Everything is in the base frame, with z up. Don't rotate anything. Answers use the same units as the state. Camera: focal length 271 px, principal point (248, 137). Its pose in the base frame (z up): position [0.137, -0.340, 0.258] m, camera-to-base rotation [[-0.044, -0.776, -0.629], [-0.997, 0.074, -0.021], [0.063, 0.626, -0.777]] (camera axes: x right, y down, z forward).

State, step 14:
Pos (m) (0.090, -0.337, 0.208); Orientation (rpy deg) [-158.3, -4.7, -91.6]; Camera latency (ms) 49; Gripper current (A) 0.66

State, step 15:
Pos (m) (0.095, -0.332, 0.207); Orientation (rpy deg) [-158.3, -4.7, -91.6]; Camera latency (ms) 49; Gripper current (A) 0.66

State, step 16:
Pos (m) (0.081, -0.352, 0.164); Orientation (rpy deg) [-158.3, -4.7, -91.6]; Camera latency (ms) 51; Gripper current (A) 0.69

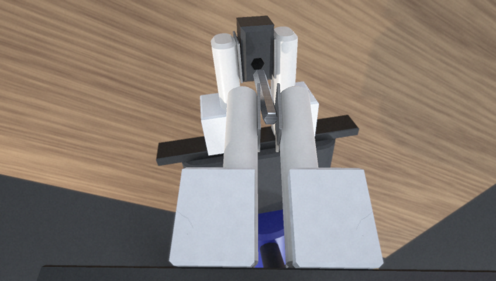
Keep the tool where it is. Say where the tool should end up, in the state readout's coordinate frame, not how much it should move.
(0.081, -0.352, 0.164)
